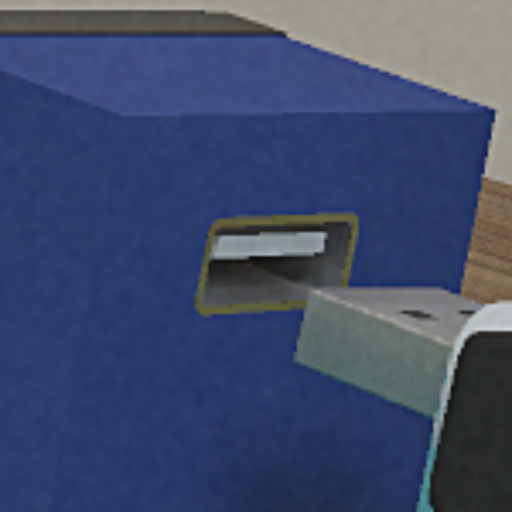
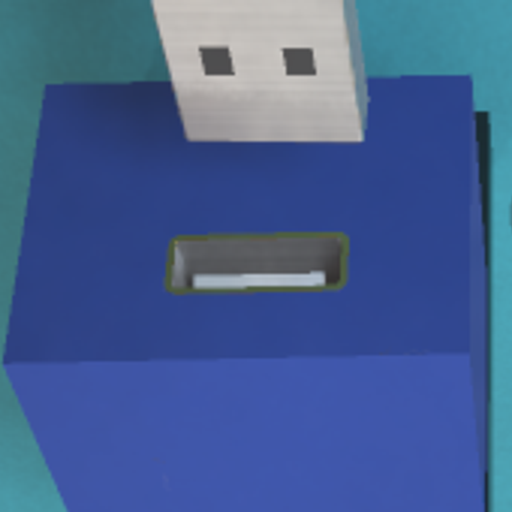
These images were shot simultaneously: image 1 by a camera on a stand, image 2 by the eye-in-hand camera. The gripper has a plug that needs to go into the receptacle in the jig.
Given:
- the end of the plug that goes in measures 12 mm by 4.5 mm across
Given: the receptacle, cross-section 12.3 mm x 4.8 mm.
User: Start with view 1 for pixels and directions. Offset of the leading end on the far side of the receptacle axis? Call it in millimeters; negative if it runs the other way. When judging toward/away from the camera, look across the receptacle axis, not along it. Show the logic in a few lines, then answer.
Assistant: View 1: leading end at (366, 324), receptacle at (278, 263)
View 2: leading end at (278, 121), receptacle at (257, 262)
Let g be the gap along the axis, d the offset away from view 1's camera, and s the offset downward in view 1
s ≈ 1.5 mm
In view 1 it looks 6.1 mm out along the axis: 0.77 g + 0.64 d = 6.1
In view 2 it looks 3.5 mm across the axis (right is positive): -0.88 d + 0.48 s = 3.5
Solving: g = 10.5 mm, d = -3.2 mm
Final answer: -3.2

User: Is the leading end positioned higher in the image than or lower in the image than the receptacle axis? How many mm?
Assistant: lower, 1.5 mm

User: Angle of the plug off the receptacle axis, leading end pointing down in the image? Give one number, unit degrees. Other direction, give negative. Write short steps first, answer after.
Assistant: Leading end at (366, 324)
10 mm back along its center line: (495, 374)
If it were straight, that would be at (495, 374)
The difference has a component of 0.0 px down in the image
At about 17.79 px/mm, that's 0.0 / 17.79 = 0.0 mm
Its tail end leans asin(0.0 / 10) = 0° that way
Final answer: 0
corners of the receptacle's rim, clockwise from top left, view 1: (215, 227), (353, 221), (338, 297), (200, 306)
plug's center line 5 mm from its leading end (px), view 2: (263, 48)
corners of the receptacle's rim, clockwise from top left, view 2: (176, 240), (342, 237), (339, 285), (171, 289)
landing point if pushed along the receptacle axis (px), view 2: (305, 256)
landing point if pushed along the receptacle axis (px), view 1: (236, 273)
